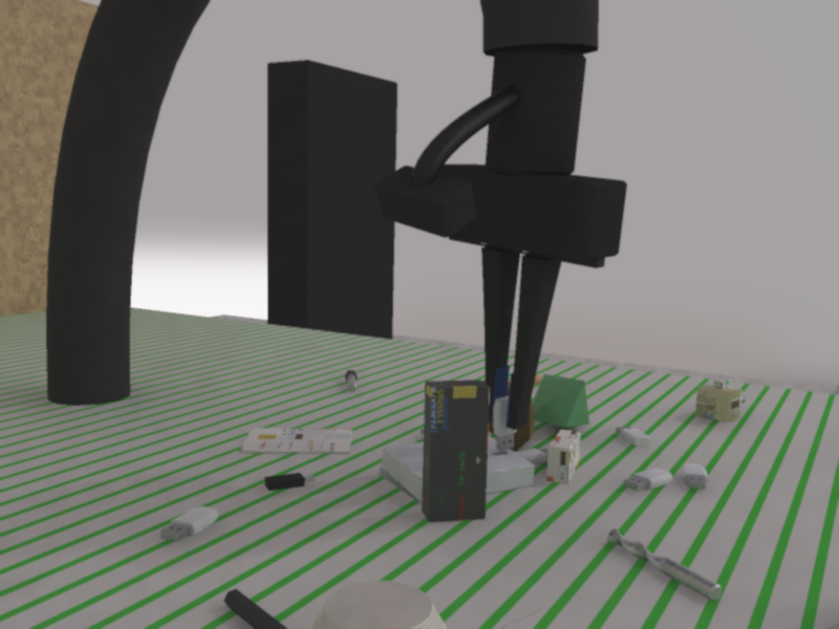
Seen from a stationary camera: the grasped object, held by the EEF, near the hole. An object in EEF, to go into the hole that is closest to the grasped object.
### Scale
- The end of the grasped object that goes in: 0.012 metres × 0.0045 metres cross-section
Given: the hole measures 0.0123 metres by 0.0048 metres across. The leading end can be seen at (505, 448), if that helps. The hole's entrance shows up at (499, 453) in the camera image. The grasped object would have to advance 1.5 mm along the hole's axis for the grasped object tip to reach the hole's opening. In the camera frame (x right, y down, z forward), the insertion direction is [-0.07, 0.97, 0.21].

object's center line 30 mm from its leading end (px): (504, 408)
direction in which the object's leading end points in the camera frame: [0.03, 0.97, 0.25]
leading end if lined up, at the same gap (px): (500, 451)
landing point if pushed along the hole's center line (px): (505, 450)

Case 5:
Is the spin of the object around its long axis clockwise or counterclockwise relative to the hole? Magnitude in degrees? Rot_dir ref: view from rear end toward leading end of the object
Can't tell exactly from this view: somewhere between 14.0° clockwise and 15.0° counterclockwise. A closer look or another angle would help.

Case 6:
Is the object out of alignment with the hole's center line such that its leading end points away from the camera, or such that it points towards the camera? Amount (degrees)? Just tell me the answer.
away, 3.1°

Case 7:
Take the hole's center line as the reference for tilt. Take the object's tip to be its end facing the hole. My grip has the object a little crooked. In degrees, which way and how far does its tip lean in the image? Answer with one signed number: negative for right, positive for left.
-5.5°

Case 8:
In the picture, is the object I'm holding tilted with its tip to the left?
No

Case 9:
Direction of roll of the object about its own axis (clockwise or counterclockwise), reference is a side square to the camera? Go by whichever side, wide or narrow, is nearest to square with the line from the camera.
counterclockwise

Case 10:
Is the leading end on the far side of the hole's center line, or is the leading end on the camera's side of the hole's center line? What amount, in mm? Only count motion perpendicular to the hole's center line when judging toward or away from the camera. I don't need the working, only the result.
far side, 7.9 mm

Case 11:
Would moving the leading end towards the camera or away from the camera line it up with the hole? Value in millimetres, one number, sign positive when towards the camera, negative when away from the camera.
+7.9

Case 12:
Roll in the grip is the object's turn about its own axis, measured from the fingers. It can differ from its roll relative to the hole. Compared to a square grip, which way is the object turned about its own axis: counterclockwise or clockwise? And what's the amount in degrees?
Unclear from this view: somewhere between 43.0° clockwise and 14.0° clockwise. A closer look or another angle would help.

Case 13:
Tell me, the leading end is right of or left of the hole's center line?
right
